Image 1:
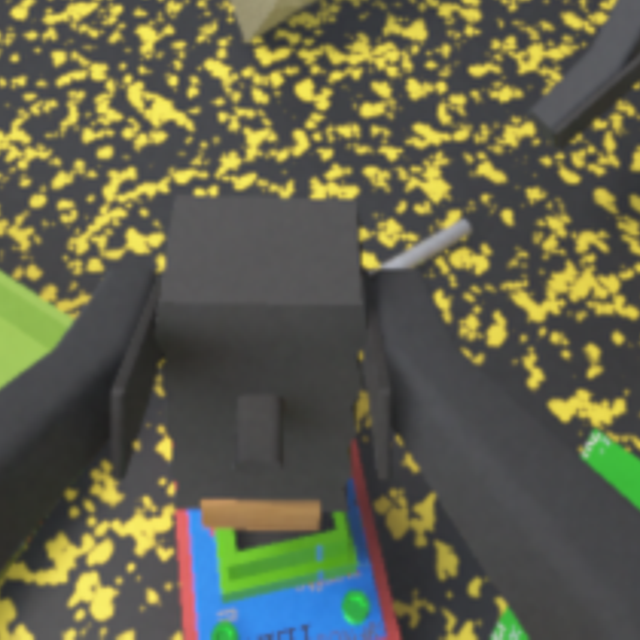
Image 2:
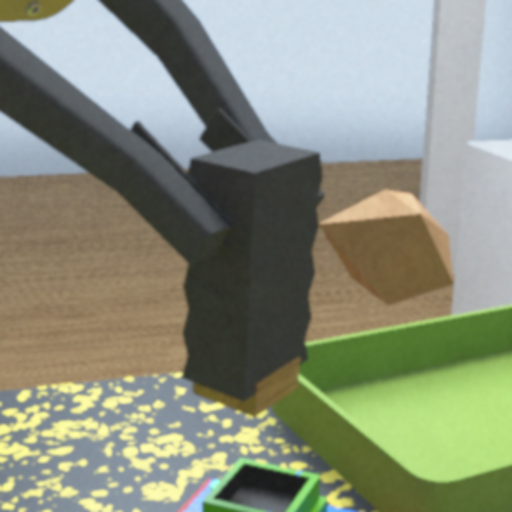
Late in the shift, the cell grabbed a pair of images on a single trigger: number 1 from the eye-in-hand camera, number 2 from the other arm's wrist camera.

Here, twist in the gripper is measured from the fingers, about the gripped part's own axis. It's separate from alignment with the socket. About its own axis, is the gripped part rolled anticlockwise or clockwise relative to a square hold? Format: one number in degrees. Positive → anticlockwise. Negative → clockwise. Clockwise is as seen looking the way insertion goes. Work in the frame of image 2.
0
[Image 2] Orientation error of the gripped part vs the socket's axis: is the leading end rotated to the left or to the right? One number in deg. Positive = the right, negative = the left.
-3
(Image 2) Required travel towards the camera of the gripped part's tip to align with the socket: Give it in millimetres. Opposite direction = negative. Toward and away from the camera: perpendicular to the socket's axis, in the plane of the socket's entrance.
6.8
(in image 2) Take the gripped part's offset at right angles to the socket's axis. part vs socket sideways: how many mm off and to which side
4.9 mm, left
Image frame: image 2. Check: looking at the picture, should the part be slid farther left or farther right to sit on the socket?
Farther right
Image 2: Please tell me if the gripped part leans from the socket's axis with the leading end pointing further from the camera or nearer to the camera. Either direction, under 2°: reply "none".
Further
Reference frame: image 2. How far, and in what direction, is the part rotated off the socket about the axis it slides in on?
11 degrees clockwise
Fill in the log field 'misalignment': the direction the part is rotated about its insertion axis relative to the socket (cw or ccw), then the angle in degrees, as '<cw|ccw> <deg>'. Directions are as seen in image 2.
cw 11
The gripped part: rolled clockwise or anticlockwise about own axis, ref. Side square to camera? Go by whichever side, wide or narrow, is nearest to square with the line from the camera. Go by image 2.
Clockwise
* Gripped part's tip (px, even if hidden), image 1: (262, 470)
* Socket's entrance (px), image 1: (278, 485)
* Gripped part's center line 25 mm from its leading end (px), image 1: (263, 401)
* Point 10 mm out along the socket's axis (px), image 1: (277, 465)
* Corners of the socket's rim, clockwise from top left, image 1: (223, 443), (316, 424), (336, 530), (236, 552)
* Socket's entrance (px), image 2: (262, 487)
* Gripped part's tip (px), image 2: (245, 392)
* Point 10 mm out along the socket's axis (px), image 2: (262, 457)
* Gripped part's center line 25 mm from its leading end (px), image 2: (249, 312)
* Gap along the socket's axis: 27.8 mm
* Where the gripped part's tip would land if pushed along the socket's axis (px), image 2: (246, 475)
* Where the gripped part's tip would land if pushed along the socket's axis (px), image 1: (264, 525)
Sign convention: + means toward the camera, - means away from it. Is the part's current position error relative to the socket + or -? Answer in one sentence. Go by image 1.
The error is +.
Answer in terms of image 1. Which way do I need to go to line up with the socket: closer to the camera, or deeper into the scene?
Deeper into the scene.
